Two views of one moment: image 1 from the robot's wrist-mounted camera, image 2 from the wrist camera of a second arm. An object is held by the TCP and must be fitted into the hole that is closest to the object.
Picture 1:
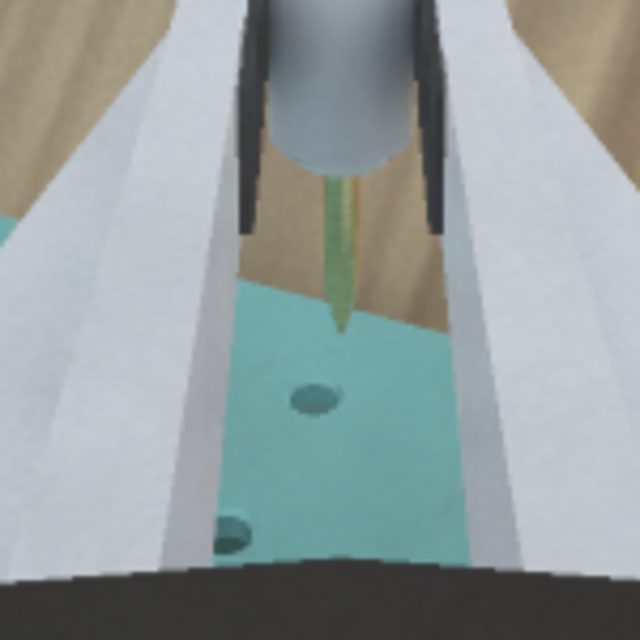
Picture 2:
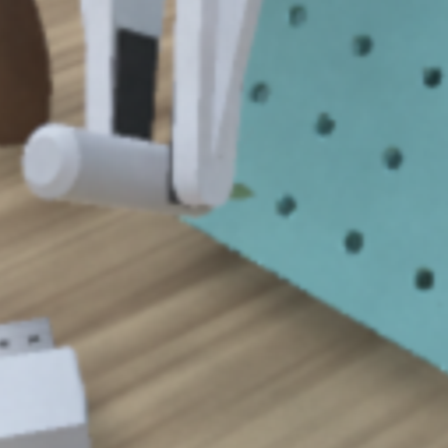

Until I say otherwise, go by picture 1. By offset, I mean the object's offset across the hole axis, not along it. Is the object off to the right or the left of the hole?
It's off to the right.

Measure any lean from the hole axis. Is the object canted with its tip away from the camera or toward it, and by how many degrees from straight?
Tip toward the camera, 5°

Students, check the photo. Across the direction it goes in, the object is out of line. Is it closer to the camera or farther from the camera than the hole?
Closer
